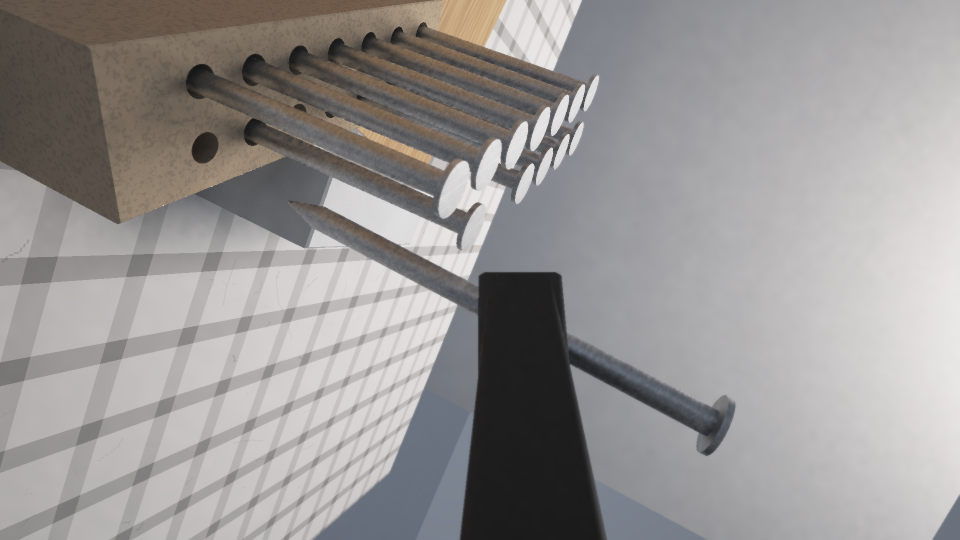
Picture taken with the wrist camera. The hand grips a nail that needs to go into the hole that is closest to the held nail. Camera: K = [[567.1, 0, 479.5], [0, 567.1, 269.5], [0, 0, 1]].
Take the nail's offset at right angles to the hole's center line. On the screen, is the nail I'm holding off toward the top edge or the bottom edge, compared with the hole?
bottom
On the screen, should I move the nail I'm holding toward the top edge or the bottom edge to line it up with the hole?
top
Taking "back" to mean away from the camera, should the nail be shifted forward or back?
back
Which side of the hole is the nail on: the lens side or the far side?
the lens side
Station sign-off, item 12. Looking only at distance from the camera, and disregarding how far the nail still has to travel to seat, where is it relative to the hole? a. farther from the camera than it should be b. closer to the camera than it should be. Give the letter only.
b
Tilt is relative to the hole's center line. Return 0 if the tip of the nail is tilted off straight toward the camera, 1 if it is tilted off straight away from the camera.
0
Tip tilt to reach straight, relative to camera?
4° away from the camera.
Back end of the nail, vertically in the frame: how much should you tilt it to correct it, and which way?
2°, up
